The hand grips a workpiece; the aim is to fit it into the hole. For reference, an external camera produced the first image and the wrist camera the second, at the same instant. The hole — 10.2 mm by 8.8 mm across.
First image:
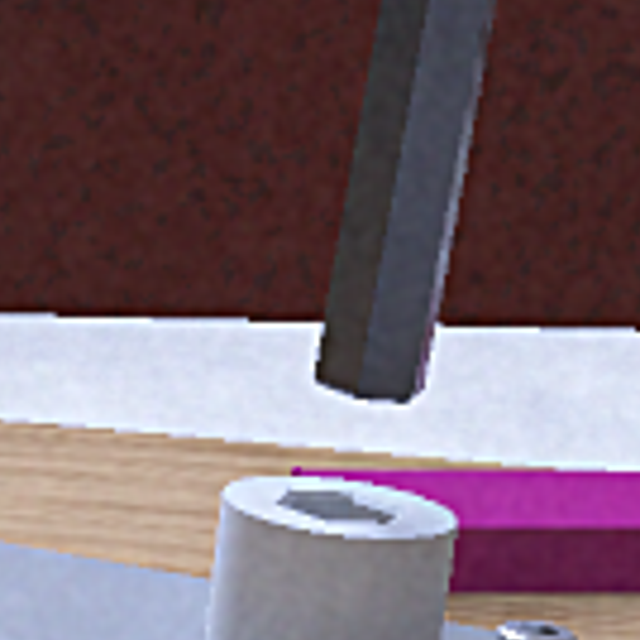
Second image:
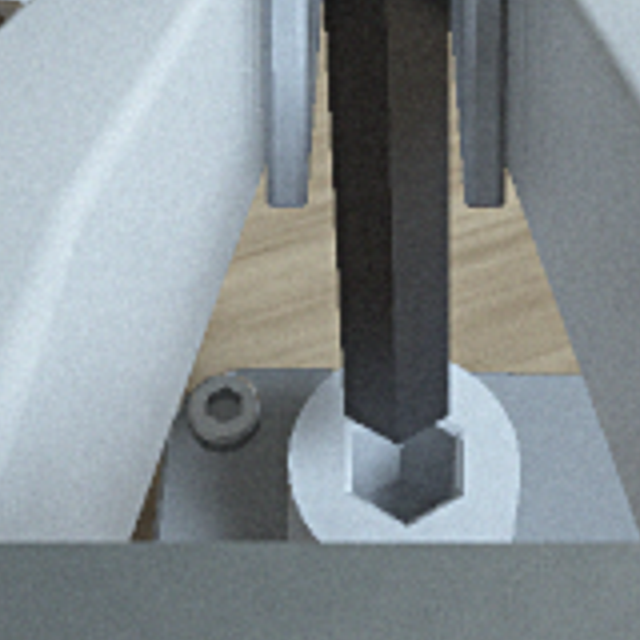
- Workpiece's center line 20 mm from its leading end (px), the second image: (393, 235)
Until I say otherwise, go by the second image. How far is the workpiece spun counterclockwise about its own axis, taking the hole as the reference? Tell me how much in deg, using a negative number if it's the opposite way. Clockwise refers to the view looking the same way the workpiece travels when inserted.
0
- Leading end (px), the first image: (367, 390)
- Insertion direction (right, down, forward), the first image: [-0.09, 0.97, 0.23]
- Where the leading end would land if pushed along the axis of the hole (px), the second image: (392, 461)
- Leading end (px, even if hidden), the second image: (397, 391)
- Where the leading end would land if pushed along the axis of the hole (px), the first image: (352, 508)
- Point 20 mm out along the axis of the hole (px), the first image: (369, 273)
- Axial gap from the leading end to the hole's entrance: 10.2 mm
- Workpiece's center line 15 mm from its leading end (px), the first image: (399, 215)
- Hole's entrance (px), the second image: (404, 459)
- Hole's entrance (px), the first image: (339, 506)
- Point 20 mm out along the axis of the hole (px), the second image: (414, 316)
